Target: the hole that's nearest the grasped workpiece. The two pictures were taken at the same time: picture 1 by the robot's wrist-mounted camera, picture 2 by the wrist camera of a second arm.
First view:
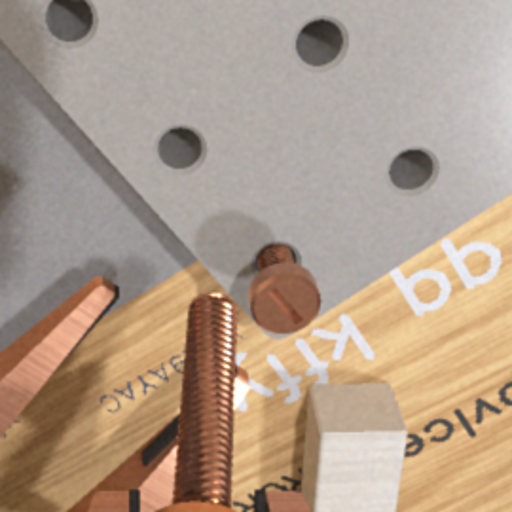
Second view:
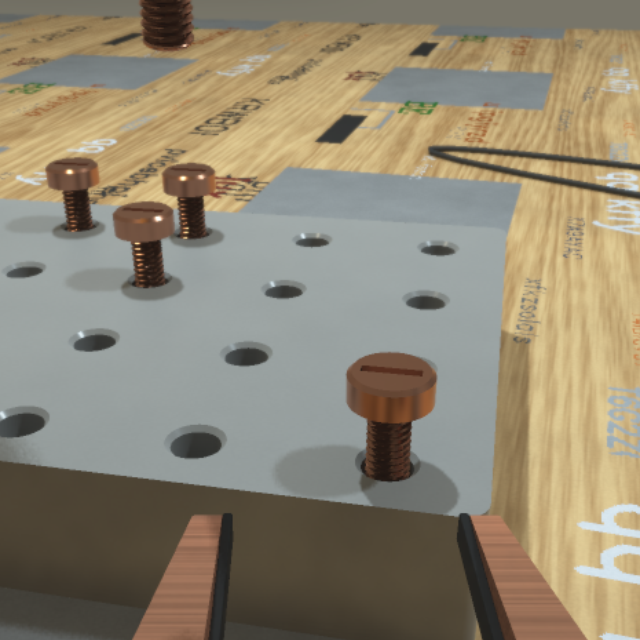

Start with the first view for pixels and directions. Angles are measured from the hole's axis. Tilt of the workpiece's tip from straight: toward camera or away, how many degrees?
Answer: Toward, 11°

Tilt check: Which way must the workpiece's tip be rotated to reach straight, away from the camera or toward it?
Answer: The tip must be rotated 11° away from the camera.

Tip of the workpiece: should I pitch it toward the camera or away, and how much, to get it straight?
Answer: Away, 11°

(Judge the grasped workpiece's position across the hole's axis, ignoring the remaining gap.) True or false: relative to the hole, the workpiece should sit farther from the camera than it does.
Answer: True

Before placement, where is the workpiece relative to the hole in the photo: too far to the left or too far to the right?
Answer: It's too far to the right.

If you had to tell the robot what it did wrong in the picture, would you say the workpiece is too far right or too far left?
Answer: I'd say it's too far right.

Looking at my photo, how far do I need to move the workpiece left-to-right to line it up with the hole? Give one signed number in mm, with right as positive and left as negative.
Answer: -3 mm

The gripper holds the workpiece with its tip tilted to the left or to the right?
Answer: The tip is tilted to the right.
